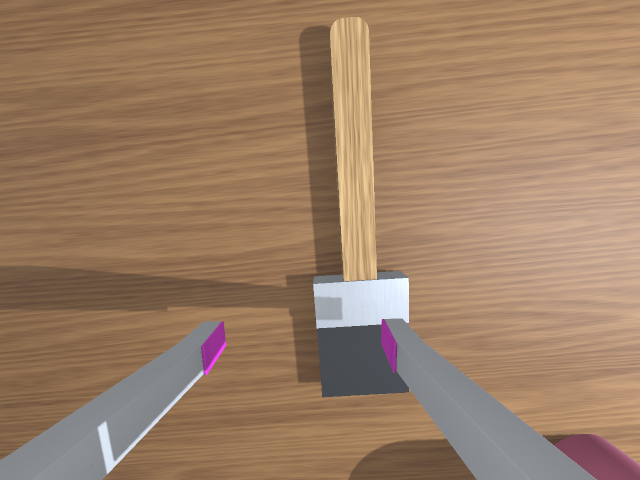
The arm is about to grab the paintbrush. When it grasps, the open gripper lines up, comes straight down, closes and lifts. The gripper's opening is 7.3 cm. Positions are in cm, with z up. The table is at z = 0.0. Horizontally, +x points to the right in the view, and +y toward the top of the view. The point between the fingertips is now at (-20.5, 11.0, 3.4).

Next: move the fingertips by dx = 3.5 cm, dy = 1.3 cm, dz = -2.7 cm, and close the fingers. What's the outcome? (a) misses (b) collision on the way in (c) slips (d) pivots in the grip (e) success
e

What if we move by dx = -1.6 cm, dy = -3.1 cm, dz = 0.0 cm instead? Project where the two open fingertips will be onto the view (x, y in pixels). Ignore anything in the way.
(196, 390) and (345, 388)

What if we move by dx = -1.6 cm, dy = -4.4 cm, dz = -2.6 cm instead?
(220, 376) and (340, 374)

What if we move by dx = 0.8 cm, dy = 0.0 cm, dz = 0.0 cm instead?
(242, 333) and (398, 331)

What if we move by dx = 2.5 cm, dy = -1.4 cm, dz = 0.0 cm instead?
(279, 361) and (433, 359)

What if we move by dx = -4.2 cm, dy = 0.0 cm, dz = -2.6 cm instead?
(170, 308) and (296, 306)
